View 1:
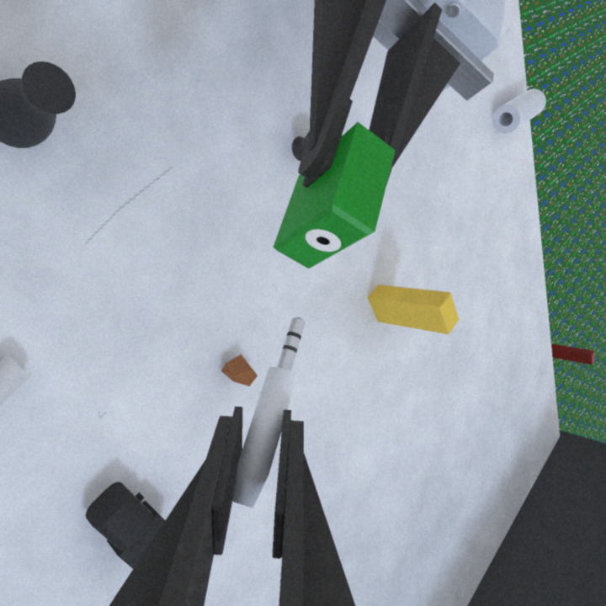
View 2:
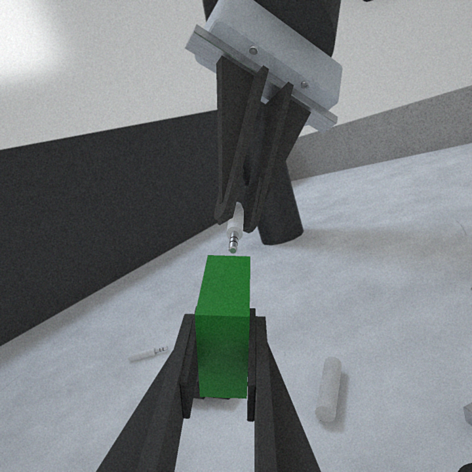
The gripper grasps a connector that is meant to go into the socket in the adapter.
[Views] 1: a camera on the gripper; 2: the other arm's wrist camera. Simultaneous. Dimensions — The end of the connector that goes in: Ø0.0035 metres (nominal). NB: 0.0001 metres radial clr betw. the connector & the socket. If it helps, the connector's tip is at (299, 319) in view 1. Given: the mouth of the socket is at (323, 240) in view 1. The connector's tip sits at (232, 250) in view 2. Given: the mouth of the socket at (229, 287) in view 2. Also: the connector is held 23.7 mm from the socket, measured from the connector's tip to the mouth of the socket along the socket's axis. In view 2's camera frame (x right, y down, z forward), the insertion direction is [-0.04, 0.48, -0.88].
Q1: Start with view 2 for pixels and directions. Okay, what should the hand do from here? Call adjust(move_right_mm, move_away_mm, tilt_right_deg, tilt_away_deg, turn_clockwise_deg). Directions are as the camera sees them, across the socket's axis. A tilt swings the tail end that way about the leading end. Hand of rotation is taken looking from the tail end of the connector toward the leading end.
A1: adjust(0.0, 0.0, 0, 0, 0)
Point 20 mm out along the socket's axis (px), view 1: (303, 306)
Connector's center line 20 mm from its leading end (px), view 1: (275, 397)
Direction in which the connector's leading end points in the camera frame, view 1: [0.27, -0.87, 0.42]
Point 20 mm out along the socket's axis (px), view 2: (232, 255)
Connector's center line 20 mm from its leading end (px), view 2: (235, 227)
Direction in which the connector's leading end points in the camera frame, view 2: [-0.04, 0.48, -0.88]
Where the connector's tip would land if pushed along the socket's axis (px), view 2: (229, 287)
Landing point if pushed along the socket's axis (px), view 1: (323, 240)

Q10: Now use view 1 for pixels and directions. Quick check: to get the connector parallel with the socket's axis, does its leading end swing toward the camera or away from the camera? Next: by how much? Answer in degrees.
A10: 0.0 degrees
